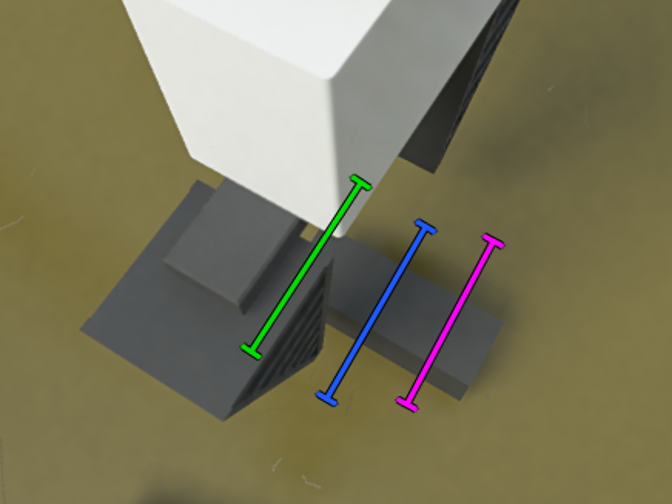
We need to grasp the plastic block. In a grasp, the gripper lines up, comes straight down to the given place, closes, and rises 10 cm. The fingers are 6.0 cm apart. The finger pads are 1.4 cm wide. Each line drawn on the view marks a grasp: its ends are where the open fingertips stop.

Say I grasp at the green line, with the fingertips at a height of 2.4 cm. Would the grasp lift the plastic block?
No.
